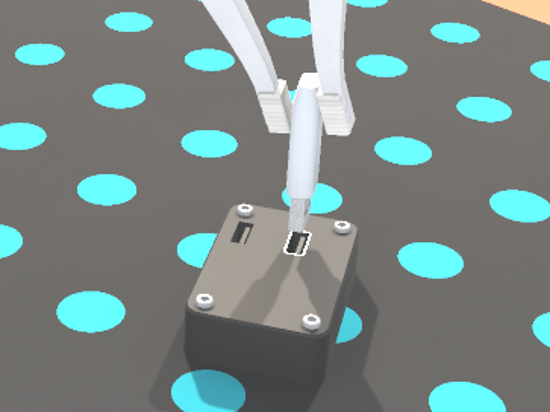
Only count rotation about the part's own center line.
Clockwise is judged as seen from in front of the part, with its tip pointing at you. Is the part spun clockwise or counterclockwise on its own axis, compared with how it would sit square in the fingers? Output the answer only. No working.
Clockwise
